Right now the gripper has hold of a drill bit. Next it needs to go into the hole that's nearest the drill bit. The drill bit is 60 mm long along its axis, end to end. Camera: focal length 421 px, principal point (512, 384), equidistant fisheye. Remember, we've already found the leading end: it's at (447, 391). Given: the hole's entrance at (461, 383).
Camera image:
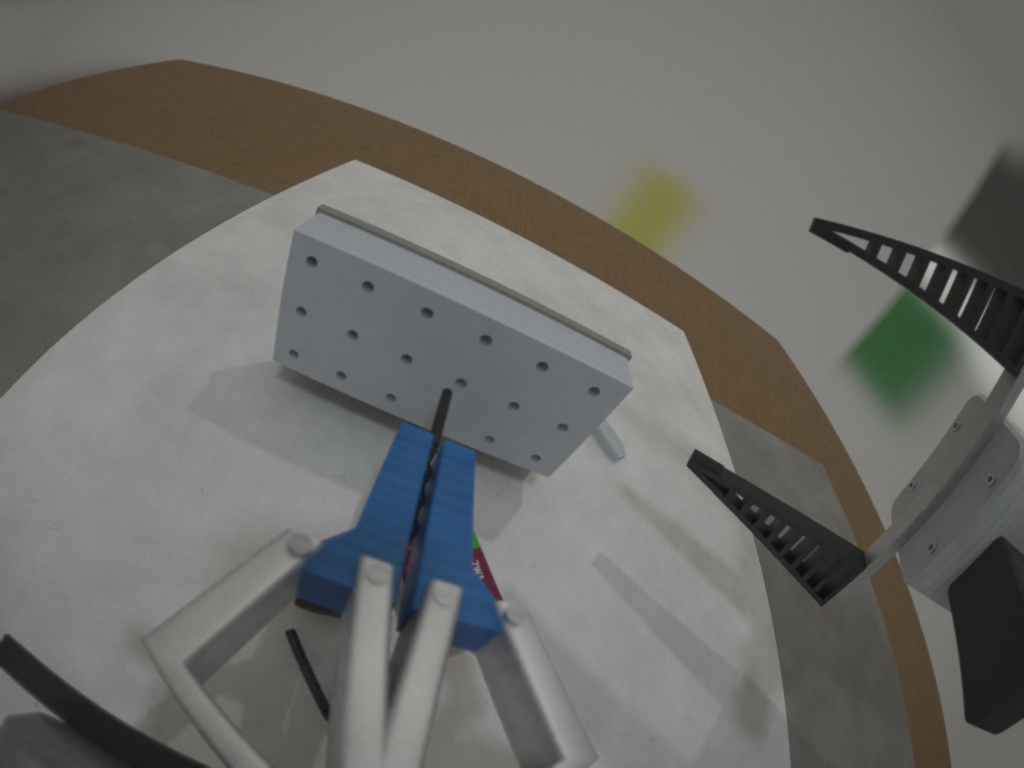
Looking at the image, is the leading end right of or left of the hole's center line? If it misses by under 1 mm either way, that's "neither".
Left

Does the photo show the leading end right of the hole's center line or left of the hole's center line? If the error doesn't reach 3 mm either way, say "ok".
Left

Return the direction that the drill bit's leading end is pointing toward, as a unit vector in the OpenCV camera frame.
[0.04, -0.58, 0.82]

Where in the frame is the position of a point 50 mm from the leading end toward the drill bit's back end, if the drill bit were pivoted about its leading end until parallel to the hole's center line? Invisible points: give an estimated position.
(411, 517)

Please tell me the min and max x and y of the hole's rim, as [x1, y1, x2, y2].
[455, 378, 467, 388]

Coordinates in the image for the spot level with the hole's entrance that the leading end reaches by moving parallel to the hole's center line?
(451, 380)

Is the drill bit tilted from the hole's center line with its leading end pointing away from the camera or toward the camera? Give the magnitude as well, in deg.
Away, 4.9 deg

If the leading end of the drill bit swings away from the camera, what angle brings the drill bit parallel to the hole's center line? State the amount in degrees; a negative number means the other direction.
-4.9
